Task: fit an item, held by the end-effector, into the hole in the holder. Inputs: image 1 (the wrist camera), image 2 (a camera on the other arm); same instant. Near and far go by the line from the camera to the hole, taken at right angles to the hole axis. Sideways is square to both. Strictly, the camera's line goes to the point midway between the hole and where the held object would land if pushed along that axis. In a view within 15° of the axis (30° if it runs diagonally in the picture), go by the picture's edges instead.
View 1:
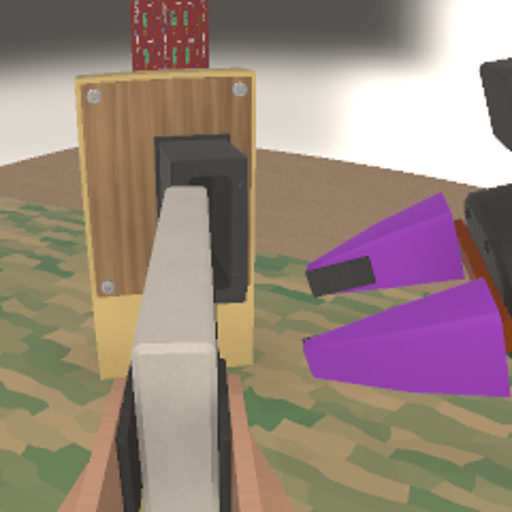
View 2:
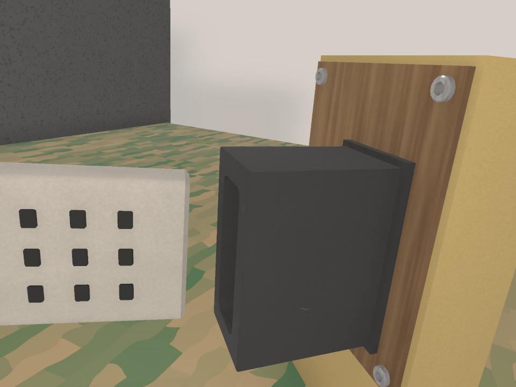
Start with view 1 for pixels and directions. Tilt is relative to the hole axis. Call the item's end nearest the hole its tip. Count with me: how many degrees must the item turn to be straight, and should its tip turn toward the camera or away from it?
5 degrees, toward the camera.

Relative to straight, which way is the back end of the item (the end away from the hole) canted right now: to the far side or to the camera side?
Camera side

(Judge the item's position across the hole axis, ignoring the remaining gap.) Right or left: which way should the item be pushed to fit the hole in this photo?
It should be pushed to the right.

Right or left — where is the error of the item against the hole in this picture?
Left

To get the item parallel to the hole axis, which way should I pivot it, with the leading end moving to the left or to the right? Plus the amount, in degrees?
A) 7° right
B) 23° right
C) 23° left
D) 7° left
D

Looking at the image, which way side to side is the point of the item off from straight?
Right
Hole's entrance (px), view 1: [210, 234]
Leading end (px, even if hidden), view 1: [187, 246]
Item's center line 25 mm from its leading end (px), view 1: [186, 268]
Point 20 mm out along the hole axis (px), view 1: [220, 251]
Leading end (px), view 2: [186, 244]
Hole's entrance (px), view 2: [227, 255]
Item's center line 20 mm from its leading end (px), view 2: [118, 244]
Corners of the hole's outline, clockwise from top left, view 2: [224, 172], [239, 189], [231, 338], [218, 307]
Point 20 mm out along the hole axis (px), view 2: [157, 262]
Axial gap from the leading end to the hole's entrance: 10.3 mm
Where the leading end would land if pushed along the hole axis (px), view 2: [219, 242]
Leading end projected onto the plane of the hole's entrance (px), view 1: [184, 237]

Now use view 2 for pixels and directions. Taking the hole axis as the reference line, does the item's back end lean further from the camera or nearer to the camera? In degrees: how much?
7° further

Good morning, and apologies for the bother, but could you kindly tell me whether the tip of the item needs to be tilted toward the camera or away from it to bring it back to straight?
Away

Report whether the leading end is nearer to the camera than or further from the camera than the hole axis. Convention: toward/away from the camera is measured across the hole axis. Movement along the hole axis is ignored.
Further

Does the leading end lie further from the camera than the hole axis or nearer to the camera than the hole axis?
Further
